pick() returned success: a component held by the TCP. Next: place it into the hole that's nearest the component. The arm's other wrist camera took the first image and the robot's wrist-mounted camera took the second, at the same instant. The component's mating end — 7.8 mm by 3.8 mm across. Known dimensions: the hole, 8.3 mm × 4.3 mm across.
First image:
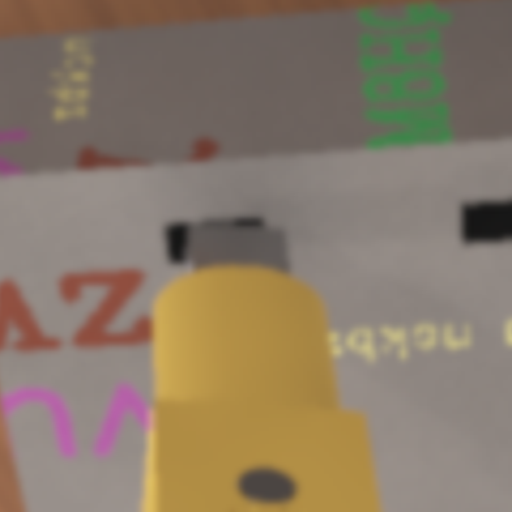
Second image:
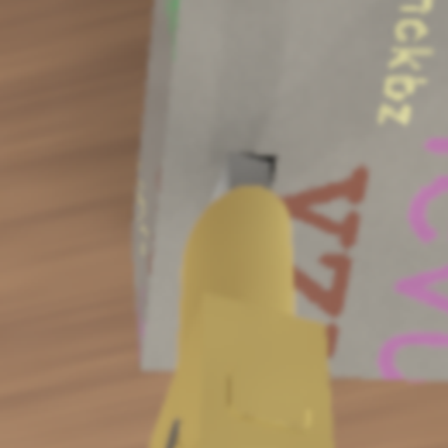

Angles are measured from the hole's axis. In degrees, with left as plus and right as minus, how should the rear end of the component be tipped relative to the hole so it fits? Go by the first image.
+3.0°
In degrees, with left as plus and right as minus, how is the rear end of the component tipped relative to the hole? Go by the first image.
-3.0°
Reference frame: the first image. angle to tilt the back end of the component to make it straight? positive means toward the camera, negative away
-5.8°
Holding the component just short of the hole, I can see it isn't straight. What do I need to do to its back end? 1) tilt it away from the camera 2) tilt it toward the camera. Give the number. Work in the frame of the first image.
1
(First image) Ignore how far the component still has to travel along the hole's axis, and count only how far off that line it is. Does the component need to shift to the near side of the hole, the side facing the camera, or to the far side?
far
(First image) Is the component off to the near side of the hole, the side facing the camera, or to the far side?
near
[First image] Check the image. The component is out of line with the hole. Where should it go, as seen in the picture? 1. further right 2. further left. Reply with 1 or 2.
2
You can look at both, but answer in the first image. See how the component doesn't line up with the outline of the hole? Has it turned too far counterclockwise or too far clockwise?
clockwise
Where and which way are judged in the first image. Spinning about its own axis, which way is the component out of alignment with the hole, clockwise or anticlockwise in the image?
It's out clockwise.
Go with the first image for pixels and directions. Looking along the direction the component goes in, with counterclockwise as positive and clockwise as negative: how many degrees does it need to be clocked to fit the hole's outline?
11.0°
